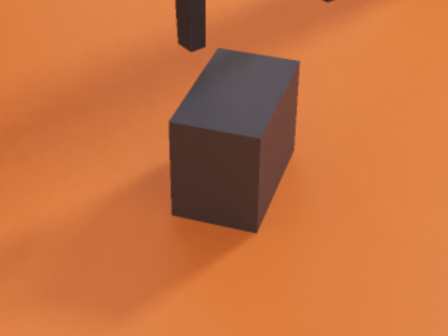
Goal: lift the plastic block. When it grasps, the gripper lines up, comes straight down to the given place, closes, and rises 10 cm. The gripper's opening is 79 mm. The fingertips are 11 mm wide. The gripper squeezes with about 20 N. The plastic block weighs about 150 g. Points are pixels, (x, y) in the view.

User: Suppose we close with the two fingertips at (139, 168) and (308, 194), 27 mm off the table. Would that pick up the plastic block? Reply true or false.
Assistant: true
